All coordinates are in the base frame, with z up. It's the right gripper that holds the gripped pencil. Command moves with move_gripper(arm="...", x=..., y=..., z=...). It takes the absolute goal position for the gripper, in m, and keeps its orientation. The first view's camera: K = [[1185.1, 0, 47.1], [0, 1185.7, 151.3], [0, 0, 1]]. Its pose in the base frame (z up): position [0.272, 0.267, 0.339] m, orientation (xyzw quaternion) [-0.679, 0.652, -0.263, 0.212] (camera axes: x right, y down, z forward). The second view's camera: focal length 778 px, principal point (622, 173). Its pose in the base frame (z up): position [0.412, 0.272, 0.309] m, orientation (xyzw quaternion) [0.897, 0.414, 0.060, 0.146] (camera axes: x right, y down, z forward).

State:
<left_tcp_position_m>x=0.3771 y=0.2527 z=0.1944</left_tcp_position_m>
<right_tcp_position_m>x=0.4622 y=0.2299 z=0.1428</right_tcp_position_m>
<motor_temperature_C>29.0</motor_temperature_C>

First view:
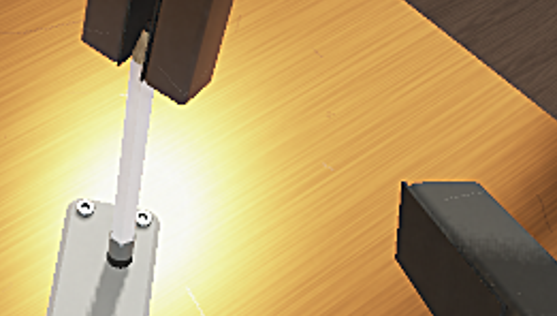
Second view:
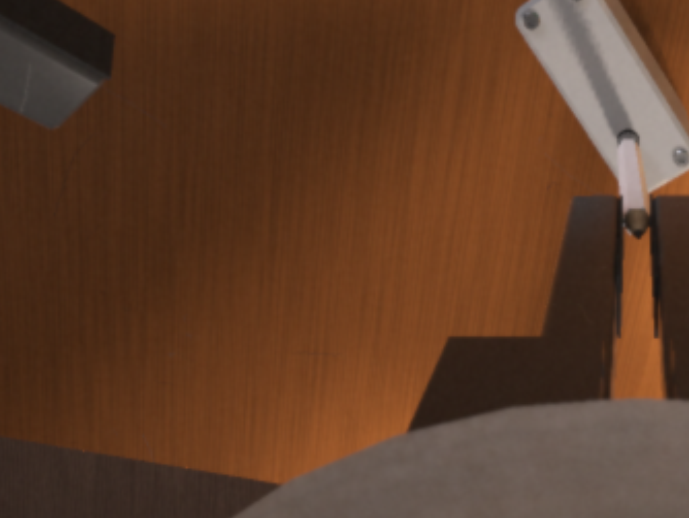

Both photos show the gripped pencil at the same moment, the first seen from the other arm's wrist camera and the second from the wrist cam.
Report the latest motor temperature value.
29.0 C
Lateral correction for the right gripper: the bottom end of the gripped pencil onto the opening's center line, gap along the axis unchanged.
move_gripper(arm="right", x=0.4621, y=0.2299, z=0.1428)
